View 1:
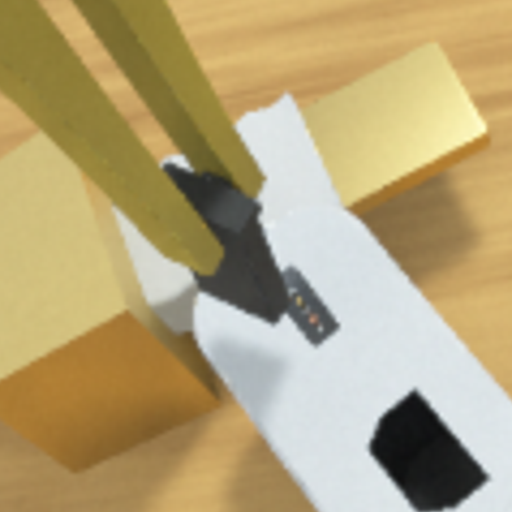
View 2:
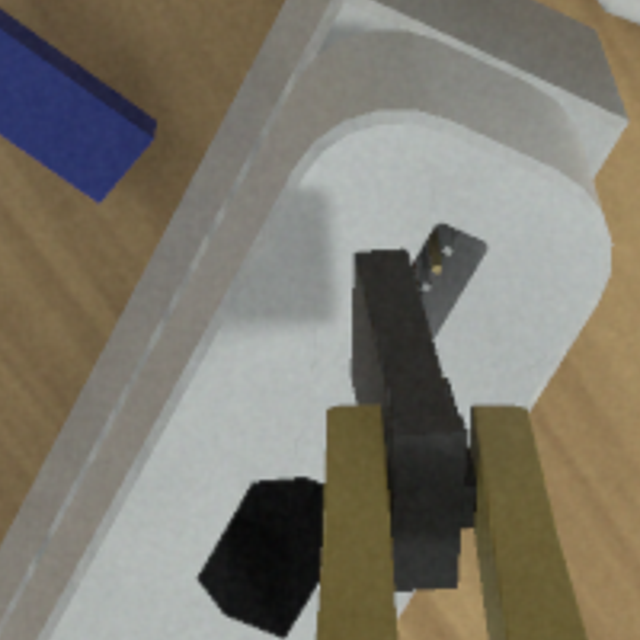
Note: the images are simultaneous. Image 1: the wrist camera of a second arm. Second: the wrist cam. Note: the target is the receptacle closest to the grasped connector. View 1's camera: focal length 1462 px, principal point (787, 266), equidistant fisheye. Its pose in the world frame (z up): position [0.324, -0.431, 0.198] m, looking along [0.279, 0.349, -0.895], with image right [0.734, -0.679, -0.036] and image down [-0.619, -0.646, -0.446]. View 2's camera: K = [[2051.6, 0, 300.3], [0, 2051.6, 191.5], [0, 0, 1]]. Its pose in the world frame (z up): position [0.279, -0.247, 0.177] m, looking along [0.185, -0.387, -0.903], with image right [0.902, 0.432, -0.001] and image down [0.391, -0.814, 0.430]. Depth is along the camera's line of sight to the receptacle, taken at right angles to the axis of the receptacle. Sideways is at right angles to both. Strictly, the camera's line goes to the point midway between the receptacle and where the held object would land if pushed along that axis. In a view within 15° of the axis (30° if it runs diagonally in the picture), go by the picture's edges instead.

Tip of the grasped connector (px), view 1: (245, 296)
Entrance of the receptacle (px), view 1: (303, 305)
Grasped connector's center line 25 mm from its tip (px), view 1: (202, 197)
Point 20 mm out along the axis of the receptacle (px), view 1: (253, 239)
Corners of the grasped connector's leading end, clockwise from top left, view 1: (216, 266), (293, 301), (276, 328), (199, 292)
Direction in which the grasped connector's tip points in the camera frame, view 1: [-0.10, 0.50, 0.86]
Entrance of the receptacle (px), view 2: (427, 295)
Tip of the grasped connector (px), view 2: (378, 314)
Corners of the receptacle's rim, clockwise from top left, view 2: (437, 220), (491, 244), (417, 368), (364, 345)
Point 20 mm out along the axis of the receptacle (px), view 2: (441, 416)
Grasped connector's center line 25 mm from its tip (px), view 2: (427, 511)
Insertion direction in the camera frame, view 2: [0.00, -0.43, 0.90]
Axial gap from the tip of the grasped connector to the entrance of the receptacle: 9 mm
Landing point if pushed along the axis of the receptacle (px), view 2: (375, 261)
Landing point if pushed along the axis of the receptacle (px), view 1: (269, 325)

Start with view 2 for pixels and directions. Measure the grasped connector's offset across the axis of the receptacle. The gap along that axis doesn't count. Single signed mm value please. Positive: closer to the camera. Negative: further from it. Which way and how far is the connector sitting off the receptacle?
4

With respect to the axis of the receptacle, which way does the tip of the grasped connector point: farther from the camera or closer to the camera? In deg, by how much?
Closer, 6°

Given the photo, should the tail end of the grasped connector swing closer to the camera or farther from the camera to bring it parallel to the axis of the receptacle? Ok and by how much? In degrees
Closer, 6°

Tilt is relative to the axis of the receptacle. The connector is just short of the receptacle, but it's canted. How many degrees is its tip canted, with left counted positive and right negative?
+6°

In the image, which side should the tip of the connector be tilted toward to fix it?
Right

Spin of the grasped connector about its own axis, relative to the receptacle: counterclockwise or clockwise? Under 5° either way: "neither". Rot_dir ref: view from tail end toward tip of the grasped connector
Counterclockwise

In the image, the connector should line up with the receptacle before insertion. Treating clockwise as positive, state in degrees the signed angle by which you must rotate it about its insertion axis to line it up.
+26°
